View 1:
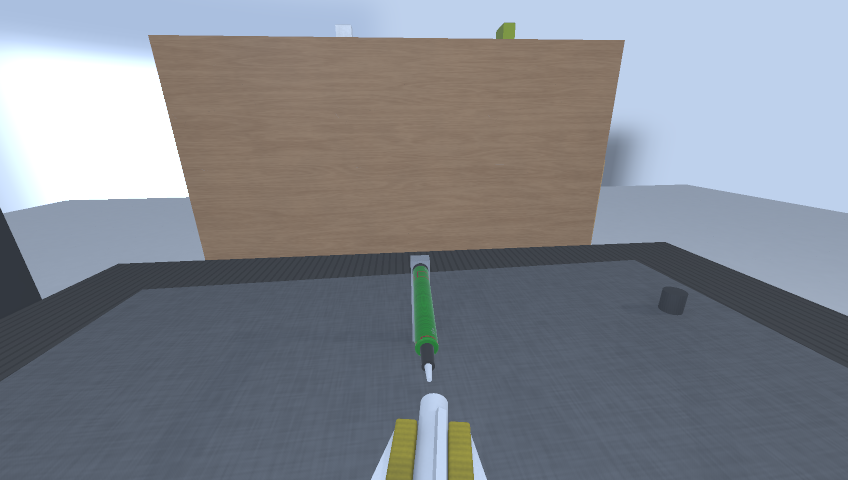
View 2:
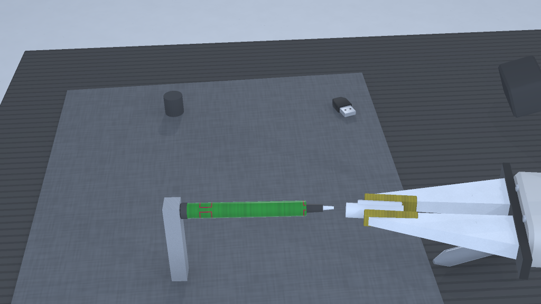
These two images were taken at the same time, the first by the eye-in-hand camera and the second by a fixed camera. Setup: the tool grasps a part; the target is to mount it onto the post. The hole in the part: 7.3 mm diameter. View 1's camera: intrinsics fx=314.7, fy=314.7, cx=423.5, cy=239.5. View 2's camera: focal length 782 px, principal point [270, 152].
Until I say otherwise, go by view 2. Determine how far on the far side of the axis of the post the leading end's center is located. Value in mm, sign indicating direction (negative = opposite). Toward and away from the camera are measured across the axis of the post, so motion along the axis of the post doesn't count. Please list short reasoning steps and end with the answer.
View 2: leading end at [345, 209], post at [333, 207]
View 1: leading end at [434, 403], post at [429, 379]
Let g be the gap along the axis, d the offset away from view 2's camera, and s the offset downward in view 2
s ≈ 1.8 mm
In view 2 it looks 8.5 mm out along the axis: 1.0 g - 0.07 d = 8.5
In view 1 it looks 1.2 mm across the axis (right is positive): 0.73 d - 0.68 s = 1.2
Solving: g = 8.7 mm, d = 3.3 mm
Answer: 3.3
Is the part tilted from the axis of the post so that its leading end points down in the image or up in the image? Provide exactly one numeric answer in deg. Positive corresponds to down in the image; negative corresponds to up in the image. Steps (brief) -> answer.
Leading end at [345, 209]
10 mm back along its center line: [359, 210]
If it were straight, that would be at [359, 209]
The difference has a component of 1.0 px down in the image
At about 1.39 px/mm, that's 1.0 / 1.39 = 0.7 mm
Its tail end leans asin(0.7 / 10) = 4° that way, so its leading end points up in the image
Answer: -4
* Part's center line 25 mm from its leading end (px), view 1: [431, 468]
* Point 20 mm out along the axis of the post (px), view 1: [432, 422]
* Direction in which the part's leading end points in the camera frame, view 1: [0.07, -0.32, 0.94]
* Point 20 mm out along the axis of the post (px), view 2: [361, 207]
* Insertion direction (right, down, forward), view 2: [-1.00, 0.02, 0.01]
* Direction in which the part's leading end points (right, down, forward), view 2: [-0.99, -0.04, 0.11]
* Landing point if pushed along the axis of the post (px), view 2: [333, 210]
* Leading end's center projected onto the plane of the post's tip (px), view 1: [432, 386]
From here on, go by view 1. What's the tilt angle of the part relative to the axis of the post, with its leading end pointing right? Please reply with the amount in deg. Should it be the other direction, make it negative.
7
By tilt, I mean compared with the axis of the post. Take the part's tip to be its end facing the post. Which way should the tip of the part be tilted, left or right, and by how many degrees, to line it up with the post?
Left, 7 degrees
